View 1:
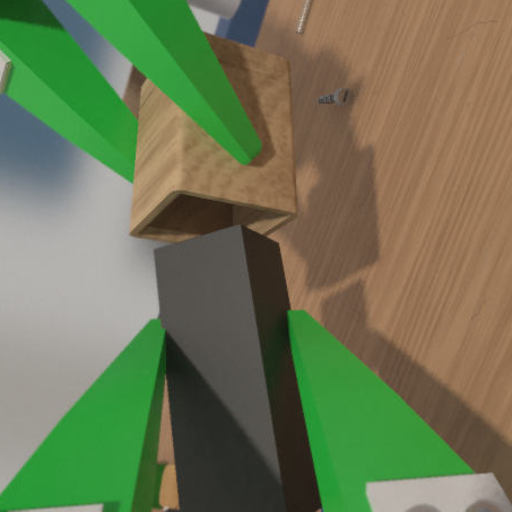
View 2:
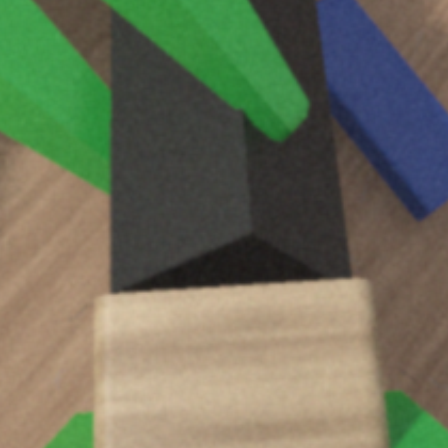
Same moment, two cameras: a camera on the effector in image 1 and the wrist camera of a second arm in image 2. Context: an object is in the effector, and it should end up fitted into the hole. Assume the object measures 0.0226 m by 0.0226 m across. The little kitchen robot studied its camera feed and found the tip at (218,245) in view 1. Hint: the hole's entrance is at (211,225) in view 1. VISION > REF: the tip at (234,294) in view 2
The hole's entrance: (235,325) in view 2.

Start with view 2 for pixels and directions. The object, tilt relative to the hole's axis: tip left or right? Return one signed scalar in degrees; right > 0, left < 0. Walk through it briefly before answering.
Tip at (234,294)
20 mm back along its center line: (226,164)
If it were straight, that would be at (226,153)
The difference has a component of 1.0 px left
At about 7.24 px/mm, that's 1.0 / 7.24 = 0.1 mm
Its back end leans asin(0.1 / 20) = 0° that way
So: 0
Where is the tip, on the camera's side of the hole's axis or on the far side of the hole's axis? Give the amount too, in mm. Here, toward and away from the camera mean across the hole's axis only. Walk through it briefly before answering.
View 2: tip at (234,294), hole at (235,325)
View 1: tip at (218,245), hole at (211,225)
Let g be the gap along the axis, d the offset away from view 2's camera, and s the offset to the right in view 2
s ≈ 0.1 mm
In view 2 it looks 4.0 mm out along the axis: 0.96 g - 0.27 d = 4.0
In view 1 it looks 2.0 mm across the axis (right is positive): 0.91 d - 0.42 s = 2.0
Solving: g = 4.8 mm, d = 2.2 mm
So: far side, 2.2 mm
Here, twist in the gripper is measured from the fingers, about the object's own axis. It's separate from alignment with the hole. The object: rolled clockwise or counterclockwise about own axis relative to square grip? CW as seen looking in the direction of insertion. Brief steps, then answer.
Across its tip, its midline runs from (167,321) to (306,264)
Square in the fingers, that would run from (198,330) to (274,254)
So it's rolled about 26° counterclockwise
So: counterclockwise
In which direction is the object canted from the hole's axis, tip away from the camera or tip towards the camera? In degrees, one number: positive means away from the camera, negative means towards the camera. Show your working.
Tip at (234,294)
20 mm back along its center line: (226,164)
If it were straight, that would be at (226,153)
The difference has a component of 9.4 px away from the camera
At about 2.95 px/mm, that's 9.4 / 2.95 = 3.2 mm
Its back end leans asin(3.2 / 20) = 9° that way, so its tip points towards the camera
So: -9
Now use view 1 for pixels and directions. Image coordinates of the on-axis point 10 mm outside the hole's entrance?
(210,265)
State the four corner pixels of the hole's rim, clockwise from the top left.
(146,233), (184,198), (279,217), (233,247)
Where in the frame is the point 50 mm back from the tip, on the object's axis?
(251,472)
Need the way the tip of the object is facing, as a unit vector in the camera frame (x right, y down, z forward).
[-0.16, -0.91, 0.37]
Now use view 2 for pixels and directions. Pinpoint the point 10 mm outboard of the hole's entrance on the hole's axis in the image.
(231,250)
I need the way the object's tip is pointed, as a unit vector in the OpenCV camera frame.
[0.09, 0.82, -0.57]
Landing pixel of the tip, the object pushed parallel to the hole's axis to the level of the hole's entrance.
(236,330)
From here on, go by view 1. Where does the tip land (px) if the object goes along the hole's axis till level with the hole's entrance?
(219,227)
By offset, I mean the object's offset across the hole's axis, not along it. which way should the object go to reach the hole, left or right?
left
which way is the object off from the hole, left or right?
right
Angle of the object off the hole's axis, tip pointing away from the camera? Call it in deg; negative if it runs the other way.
-4
